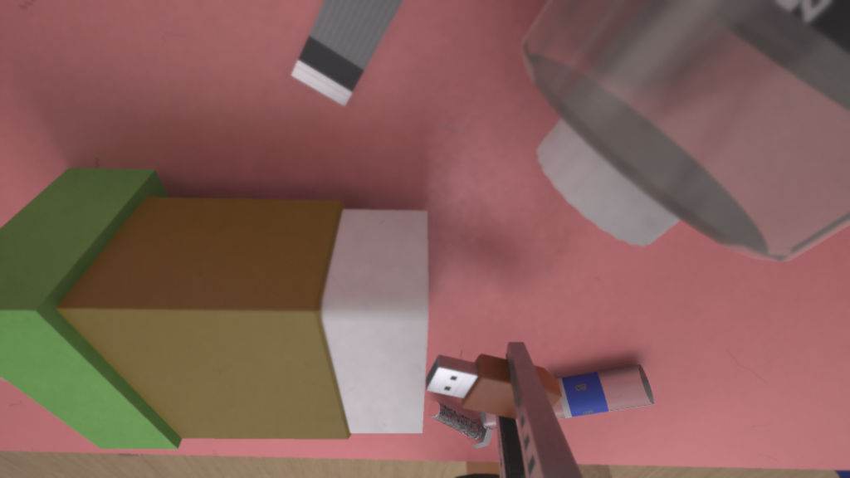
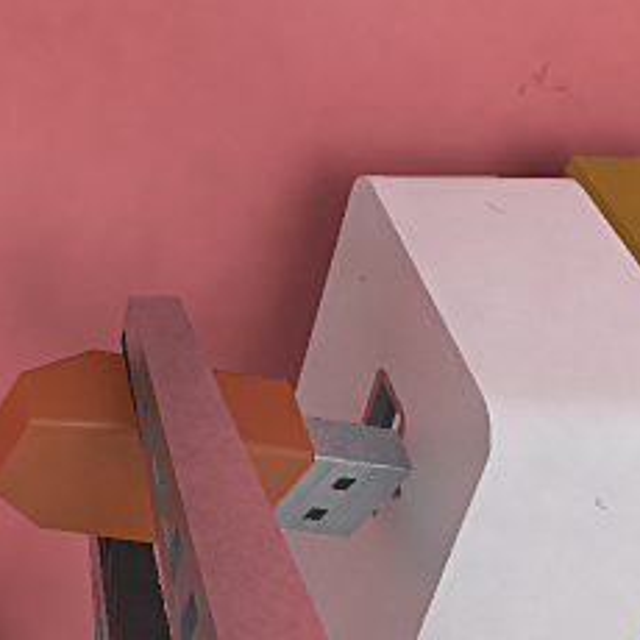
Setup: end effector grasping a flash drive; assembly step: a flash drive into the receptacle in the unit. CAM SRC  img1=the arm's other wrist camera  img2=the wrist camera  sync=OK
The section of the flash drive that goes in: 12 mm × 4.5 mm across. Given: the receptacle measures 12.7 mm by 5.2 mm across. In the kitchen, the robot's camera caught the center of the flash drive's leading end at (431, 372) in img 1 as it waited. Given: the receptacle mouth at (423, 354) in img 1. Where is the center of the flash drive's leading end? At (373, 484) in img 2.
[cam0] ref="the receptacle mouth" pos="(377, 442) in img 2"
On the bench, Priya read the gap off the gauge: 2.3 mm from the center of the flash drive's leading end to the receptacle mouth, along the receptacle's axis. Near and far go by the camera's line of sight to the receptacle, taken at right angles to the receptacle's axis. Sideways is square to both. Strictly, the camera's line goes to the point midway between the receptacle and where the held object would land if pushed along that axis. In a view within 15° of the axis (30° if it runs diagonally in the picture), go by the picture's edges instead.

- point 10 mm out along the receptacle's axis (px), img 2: (277, 441)

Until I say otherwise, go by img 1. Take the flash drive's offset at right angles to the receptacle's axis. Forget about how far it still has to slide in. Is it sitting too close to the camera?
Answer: Yes
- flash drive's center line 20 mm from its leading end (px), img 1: (495, 386)

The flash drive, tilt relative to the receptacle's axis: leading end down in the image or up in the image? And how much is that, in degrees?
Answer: 11 degrees up

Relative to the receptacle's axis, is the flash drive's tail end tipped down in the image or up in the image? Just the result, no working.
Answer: down
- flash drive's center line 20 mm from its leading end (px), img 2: (186, 457)

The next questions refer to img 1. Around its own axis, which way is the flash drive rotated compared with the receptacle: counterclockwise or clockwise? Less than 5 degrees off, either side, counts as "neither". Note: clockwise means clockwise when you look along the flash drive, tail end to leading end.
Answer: clockwise
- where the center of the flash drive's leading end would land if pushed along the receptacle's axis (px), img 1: (423, 372)

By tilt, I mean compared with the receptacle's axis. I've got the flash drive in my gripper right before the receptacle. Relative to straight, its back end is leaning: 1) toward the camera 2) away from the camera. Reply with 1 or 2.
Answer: 2

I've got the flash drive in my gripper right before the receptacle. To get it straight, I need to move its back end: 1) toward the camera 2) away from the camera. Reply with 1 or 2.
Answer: 1
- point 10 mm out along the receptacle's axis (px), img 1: (457, 355)
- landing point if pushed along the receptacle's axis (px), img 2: (397, 485)
